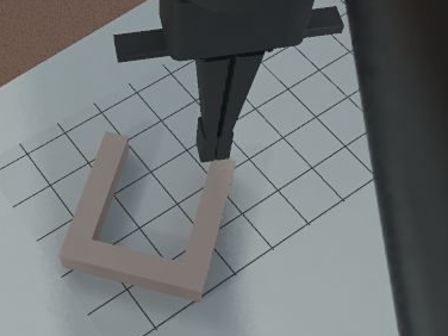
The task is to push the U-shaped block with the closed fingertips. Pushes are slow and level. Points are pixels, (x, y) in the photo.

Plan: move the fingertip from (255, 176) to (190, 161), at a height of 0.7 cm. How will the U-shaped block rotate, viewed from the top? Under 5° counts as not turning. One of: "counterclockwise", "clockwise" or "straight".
counterclockwise
